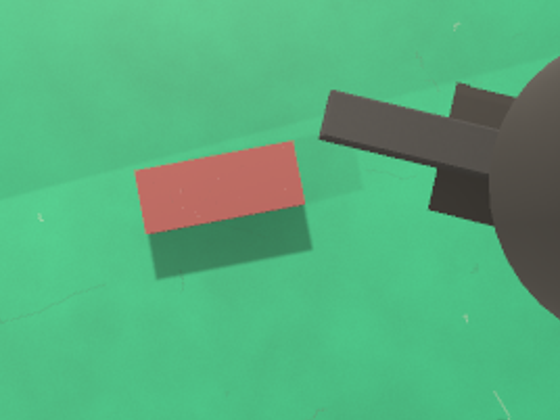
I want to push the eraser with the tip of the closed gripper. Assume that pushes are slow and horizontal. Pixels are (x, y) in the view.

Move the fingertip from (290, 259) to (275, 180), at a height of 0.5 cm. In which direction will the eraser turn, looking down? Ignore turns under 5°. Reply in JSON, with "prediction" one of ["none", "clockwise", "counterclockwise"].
{"prediction": "counterclockwise"}
